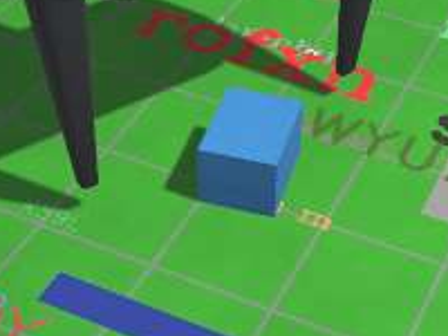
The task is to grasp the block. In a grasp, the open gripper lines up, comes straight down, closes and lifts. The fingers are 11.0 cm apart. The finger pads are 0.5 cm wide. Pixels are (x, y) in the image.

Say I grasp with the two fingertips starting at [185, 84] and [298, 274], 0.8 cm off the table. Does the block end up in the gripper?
No
